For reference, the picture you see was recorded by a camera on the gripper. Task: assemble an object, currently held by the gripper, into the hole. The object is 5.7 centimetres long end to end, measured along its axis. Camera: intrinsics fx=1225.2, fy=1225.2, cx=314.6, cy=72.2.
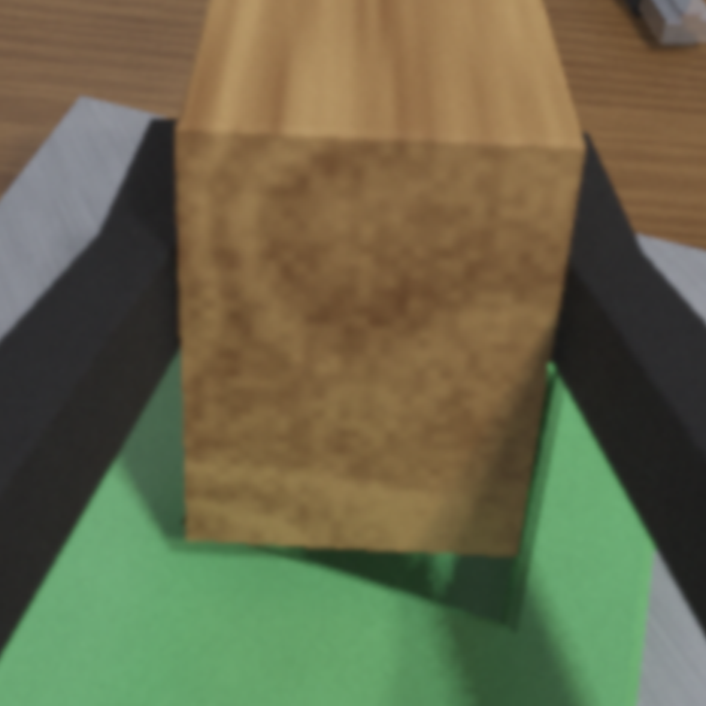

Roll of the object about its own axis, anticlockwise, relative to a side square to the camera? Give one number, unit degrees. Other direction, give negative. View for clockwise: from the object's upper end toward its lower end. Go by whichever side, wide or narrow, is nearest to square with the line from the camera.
2
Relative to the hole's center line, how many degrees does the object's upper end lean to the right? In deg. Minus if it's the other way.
-2
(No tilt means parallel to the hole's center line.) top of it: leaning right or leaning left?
left
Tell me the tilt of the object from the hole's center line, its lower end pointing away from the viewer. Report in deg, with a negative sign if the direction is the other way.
-8
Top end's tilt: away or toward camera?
away
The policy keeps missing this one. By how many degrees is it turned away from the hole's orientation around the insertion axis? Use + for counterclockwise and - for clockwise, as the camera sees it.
16°
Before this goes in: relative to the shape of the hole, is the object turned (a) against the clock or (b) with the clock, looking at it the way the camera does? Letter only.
a
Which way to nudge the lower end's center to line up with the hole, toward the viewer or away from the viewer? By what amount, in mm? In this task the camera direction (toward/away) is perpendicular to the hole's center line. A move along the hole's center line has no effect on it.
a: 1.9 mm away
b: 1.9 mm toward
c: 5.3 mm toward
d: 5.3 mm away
a
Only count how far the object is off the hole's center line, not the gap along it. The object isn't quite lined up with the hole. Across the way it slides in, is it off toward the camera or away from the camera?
toward
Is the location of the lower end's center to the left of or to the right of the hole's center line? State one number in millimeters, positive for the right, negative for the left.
-4.9
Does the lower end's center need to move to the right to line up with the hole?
yes
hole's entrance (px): [389, 437]
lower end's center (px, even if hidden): [352, 429]
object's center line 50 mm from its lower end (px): [374, 95]
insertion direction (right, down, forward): [-0.05, 0.79, 0.61]
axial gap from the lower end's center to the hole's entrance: 3.2 mm
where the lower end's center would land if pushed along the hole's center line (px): [351, 444]
